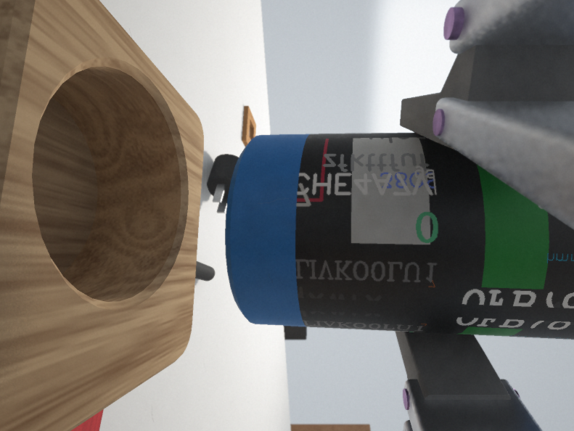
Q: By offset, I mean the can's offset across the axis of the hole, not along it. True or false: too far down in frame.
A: True
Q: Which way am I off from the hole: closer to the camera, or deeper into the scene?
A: Deeper into the scene.
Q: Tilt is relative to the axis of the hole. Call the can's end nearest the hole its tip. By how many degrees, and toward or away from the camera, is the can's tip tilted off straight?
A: 6 degrees, away from the camera.
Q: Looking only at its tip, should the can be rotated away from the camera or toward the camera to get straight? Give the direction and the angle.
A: Toward the camera, 6°
